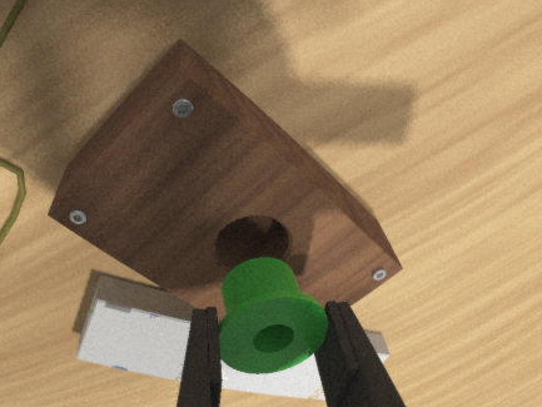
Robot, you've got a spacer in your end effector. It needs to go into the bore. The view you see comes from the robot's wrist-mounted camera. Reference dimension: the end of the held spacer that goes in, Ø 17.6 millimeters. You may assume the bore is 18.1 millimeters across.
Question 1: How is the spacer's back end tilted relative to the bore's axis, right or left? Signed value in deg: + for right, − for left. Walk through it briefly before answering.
Leading end at [258, 286]
10 mm back along its center line: [267, 316]
If it were straight, that would be at [264, 319]
The difference has a component of 3.4 px right
At about 4.58 px/mm, that's 3.4 / 4.58 = 0.7 mm
Its back end leans asin(0.7 / 10) = 4° that way, so its leading end points left
Final answer: 4
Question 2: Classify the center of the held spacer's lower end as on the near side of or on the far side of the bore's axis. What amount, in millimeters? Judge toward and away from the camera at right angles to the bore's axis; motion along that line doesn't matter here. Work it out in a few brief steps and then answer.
Leading end at [258, 286], bore at [252, 247]
Gap along the axis ≈ 8.1 mm
Pushed straight in, it lands at [254, 263]
Its miss has a component of 15.8 px to the far side
Scale that way ≈ 2.95 px/mm
Offset = 15.8 / 2.95 = 5.4 mm
Final answer: Far side, 5.4 mm
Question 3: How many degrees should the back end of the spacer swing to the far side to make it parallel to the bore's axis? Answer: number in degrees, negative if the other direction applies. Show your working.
If it were straight, the spacer would be seen about 48° from end-on
It's seen about 43° from end-on
Its back end leans 48 - 43 = 5° to the near side, so its leading end points to the far side
Final answer: 5
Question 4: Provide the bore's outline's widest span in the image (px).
75 px
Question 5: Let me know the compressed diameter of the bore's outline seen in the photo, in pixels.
55 px
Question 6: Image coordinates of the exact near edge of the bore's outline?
[247, 218]
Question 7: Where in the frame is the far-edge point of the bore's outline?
[257, 272]
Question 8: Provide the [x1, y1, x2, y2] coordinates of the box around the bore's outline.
[215, 217, 289, 273]
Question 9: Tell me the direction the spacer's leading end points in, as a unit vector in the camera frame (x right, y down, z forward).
[-0.06, -0.43, 0.90]
